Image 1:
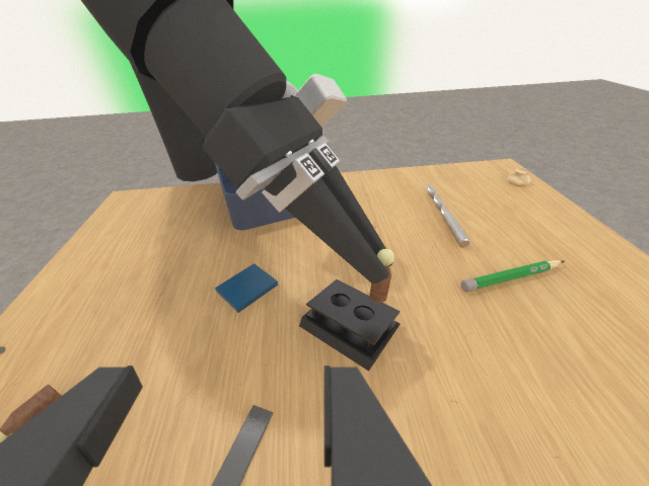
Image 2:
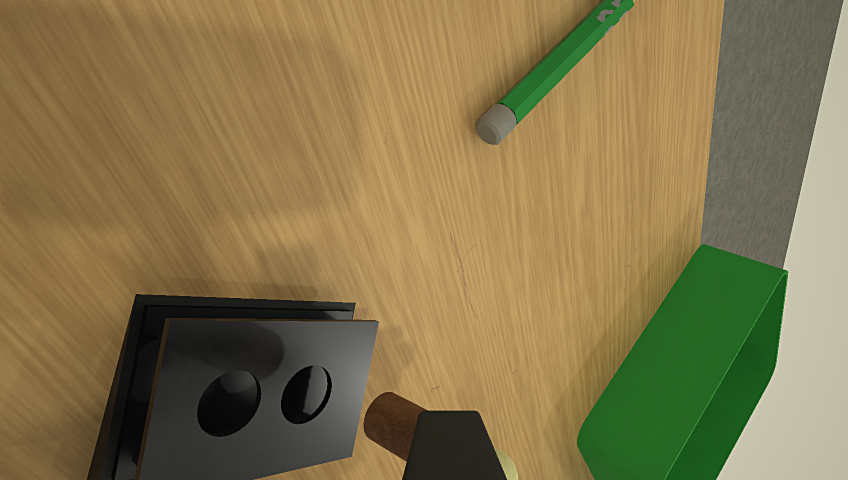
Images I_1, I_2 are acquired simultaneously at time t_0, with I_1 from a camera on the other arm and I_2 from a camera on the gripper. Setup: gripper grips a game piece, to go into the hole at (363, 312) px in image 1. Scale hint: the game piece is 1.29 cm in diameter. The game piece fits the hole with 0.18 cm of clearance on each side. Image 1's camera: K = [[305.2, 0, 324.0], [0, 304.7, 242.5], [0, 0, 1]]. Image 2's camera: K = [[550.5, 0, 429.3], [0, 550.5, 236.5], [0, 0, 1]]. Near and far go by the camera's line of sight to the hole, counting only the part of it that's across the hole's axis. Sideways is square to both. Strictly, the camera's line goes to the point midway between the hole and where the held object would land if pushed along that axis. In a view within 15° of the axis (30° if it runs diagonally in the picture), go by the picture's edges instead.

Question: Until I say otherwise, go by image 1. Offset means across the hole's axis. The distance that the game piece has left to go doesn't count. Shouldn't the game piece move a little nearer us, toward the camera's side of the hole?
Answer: No
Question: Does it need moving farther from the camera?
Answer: Yes.
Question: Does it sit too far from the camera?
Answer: No.
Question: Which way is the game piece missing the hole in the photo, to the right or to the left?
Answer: It's missing it to the right.
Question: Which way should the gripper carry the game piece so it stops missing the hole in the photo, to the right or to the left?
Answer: It should carry it to the left.
